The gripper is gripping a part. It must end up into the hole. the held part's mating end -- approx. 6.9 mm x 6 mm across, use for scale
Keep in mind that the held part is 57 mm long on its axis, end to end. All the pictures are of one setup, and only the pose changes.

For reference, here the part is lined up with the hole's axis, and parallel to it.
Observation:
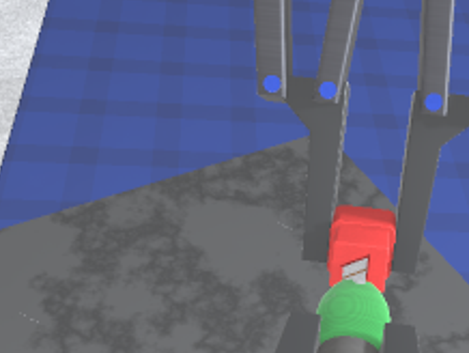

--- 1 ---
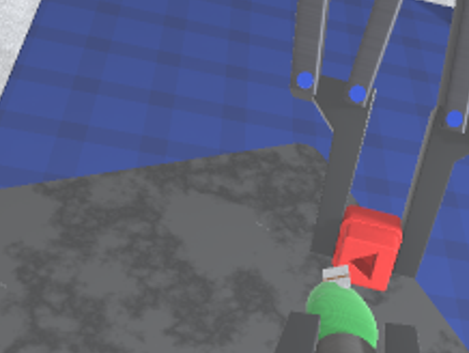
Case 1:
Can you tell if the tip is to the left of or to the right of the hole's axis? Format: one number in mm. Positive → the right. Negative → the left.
-7.5
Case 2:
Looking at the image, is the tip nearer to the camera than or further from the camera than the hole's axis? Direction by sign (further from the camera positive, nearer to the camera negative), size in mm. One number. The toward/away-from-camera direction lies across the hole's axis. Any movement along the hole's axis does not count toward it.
-0.6
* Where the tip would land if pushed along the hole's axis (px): (338, 259)

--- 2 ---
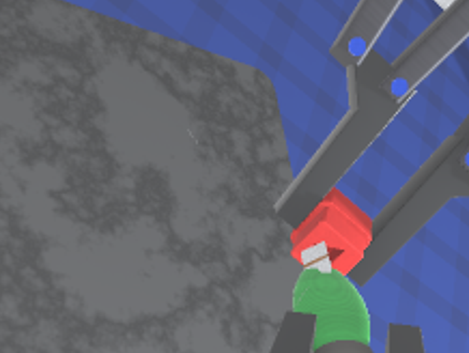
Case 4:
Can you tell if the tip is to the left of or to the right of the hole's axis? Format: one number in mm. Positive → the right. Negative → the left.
-3.1
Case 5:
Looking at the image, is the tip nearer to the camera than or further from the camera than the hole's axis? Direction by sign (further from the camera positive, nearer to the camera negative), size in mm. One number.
-0.8
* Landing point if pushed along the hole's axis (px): (315, 250)

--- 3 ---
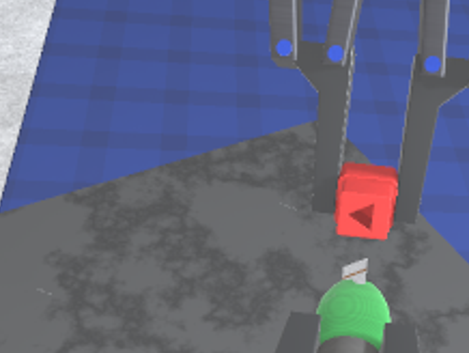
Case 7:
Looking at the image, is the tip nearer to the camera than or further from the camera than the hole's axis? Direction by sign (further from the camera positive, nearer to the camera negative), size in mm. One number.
+5.7
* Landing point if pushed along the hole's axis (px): (362, 235)

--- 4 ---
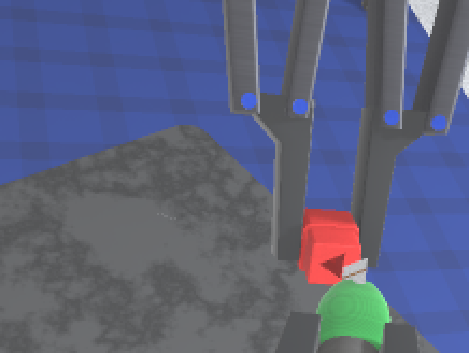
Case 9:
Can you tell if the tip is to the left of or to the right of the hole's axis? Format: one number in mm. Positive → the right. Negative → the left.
+6.0
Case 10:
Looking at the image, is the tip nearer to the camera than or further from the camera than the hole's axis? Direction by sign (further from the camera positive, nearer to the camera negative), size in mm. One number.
-9.2
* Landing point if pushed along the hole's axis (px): (343, 232)

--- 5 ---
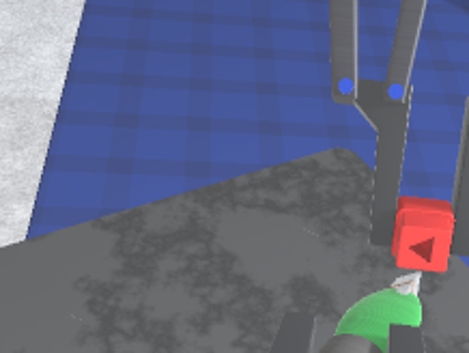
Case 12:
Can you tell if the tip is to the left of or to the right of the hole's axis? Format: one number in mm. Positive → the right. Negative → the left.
-3.8
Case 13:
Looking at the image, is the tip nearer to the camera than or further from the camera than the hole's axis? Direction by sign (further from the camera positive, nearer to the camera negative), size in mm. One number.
-2.3
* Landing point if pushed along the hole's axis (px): (410, 243)

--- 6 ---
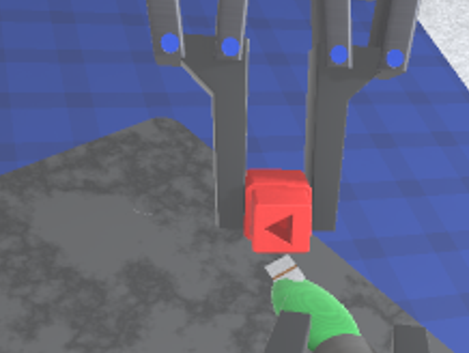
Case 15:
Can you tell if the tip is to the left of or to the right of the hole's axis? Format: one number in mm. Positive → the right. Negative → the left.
-3.3
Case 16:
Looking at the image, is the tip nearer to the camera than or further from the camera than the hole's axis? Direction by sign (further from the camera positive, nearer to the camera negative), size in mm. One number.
+9.4
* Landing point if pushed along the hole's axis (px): (278, 264)

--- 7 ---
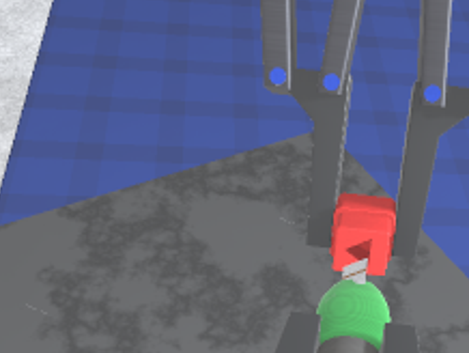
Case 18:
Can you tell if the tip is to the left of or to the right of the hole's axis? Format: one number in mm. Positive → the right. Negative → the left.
-0.1
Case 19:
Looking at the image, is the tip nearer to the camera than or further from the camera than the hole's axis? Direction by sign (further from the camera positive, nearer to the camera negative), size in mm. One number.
+0.1
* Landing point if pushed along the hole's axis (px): (360, 252)
